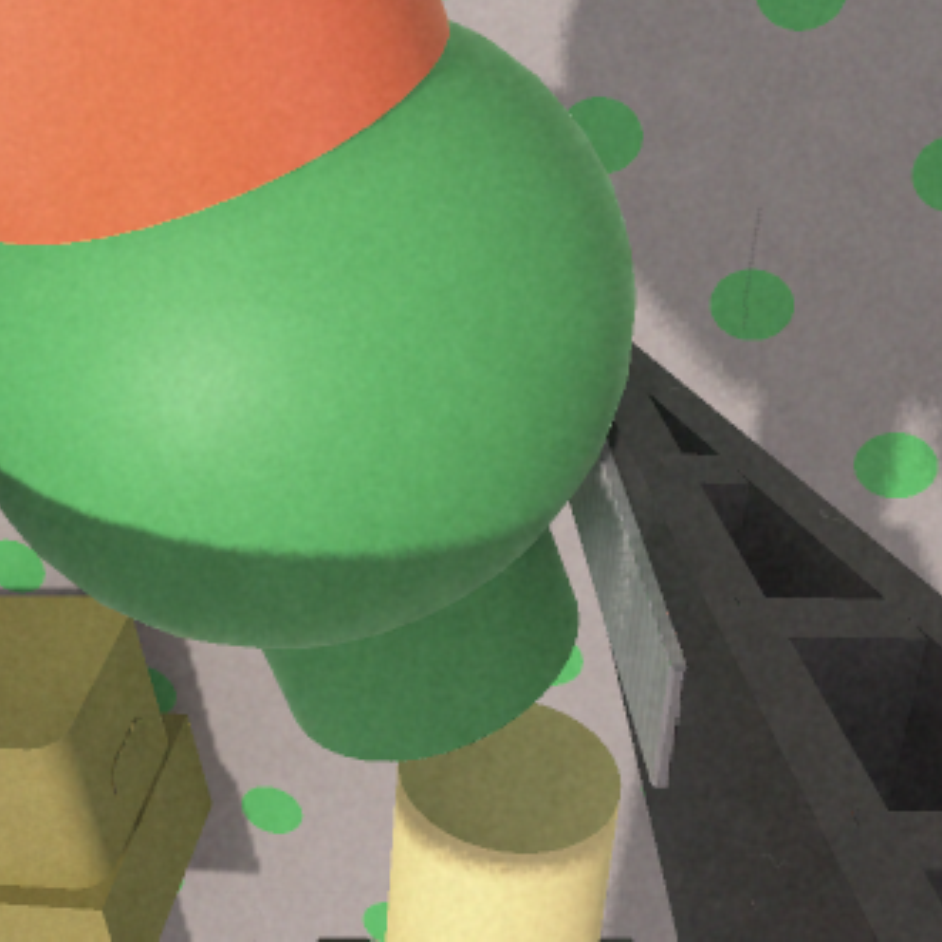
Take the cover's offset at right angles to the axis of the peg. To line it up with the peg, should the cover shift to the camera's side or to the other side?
the other side

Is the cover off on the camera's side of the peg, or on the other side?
the camera's side

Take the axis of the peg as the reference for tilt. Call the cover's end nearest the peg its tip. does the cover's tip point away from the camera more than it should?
yes

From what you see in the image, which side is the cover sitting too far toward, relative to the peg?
The left

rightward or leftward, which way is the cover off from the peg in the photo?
leftward

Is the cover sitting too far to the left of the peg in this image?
Yes

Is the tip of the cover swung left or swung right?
It's swung right.
